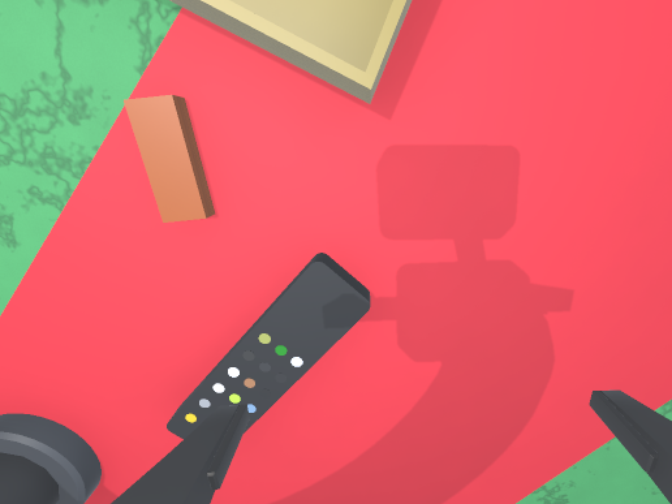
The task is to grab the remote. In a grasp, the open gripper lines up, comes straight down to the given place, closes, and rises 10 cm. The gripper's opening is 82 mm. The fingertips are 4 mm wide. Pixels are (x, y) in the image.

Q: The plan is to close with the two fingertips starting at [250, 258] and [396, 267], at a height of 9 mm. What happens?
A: It slips out as the fingers close.
